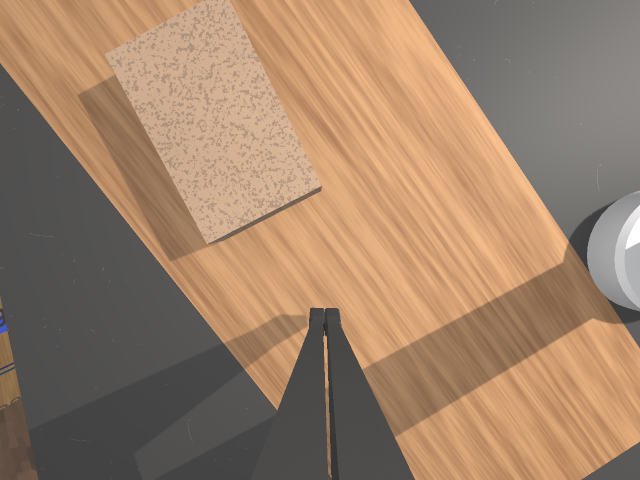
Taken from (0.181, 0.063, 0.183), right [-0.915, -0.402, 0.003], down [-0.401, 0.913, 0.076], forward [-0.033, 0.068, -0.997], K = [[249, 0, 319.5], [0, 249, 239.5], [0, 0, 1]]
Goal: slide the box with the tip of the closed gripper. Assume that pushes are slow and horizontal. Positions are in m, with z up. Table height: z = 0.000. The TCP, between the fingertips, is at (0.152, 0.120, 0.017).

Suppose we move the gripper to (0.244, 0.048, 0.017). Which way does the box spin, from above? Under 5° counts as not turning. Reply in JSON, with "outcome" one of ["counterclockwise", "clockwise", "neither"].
{"outcome": "neither"}
